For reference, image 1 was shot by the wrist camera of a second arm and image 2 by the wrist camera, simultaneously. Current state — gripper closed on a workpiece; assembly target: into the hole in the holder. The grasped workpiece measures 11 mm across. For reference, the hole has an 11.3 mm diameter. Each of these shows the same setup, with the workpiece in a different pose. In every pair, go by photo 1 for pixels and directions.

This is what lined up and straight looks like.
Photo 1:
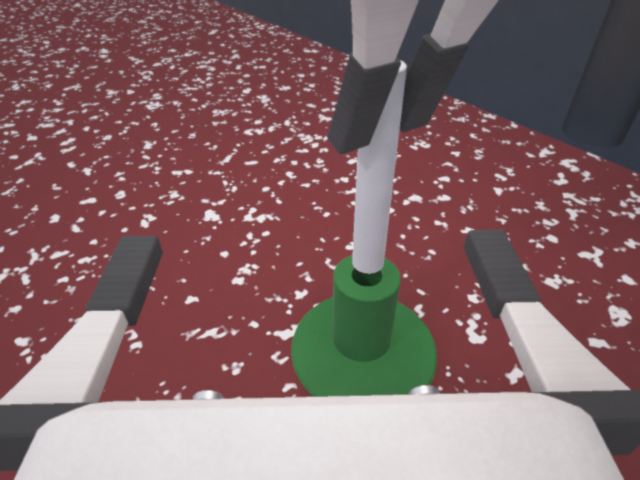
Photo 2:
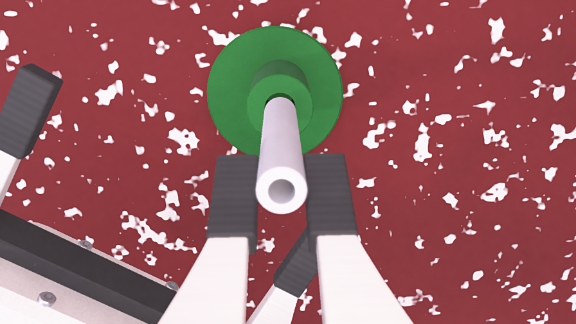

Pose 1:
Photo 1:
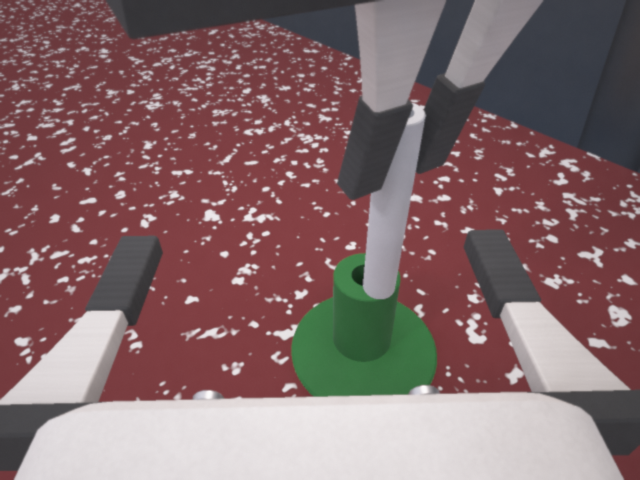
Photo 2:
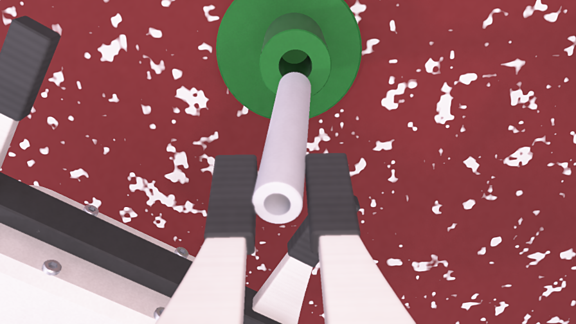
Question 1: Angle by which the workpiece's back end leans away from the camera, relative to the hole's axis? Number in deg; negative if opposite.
-6
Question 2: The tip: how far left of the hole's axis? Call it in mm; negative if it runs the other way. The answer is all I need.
-5
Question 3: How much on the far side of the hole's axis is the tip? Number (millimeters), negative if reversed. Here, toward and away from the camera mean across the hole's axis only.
-5
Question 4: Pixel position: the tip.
(378, 286)
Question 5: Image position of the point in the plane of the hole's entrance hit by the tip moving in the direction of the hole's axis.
(378, 287)
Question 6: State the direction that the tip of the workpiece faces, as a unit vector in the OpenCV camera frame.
[0.02, 0.68, 0.74]

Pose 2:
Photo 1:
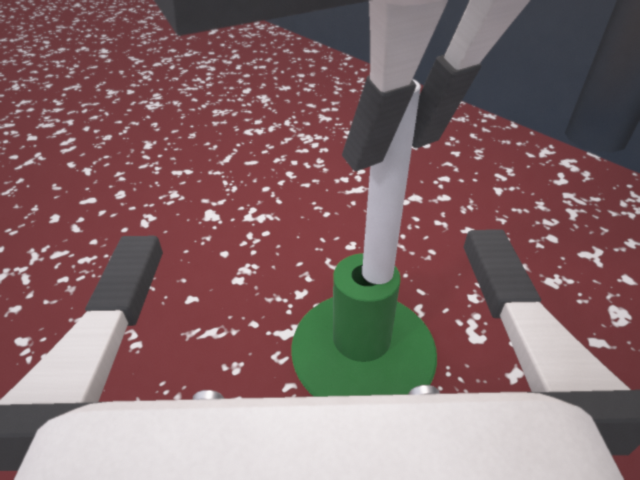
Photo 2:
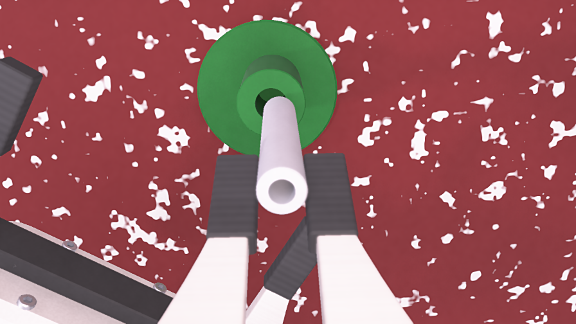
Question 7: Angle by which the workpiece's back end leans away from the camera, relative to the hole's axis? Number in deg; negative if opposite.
0
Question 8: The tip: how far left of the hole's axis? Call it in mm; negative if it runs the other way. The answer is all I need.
-4
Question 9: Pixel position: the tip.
(377, 272)
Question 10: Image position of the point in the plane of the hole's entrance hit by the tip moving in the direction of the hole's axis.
(377, 276)
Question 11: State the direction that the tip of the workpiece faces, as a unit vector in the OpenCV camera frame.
[0.01, 0.75, 0.66]
